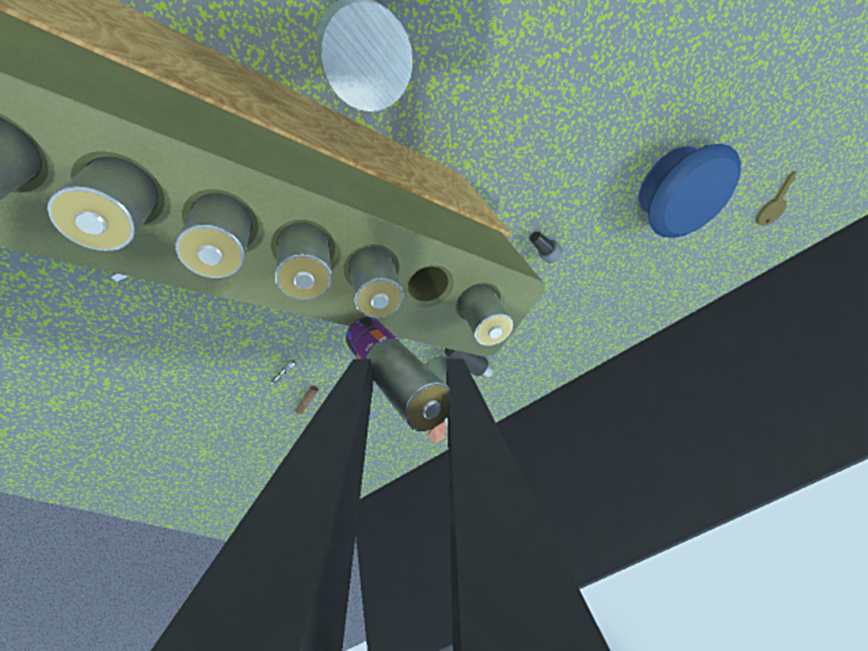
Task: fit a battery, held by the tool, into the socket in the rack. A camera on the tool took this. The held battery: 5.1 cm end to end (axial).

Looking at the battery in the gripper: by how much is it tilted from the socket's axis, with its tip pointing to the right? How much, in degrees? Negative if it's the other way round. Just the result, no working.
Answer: -17
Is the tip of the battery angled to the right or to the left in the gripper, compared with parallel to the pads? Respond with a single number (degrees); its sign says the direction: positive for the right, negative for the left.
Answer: -29
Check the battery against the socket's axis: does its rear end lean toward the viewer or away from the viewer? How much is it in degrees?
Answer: Toward, 13°
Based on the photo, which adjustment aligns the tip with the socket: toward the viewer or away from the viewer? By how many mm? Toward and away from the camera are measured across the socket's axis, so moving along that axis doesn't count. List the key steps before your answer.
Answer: Tip at [364, 335], socket at [429, 287]
Gap along the axis ≈ 2.5 mm
Pushed straight in, it lands at [363, 330]
Its miss has a component of 23.2 px away from the viewer
Scale that way ≈ 2.16 px/mm
Offset = 23.2 / 2.16 = 10.7 mm
=> Toward, 10.7 mm
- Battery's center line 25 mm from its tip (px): [392, 365]
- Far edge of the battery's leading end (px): [371, 350]
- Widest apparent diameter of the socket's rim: 42 px
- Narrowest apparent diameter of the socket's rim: 33 px
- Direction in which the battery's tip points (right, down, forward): [-0.48, -0.35, 0.80]
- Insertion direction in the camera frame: [-0.25, -0.64, 0.73]
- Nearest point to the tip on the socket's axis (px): [431, 291]
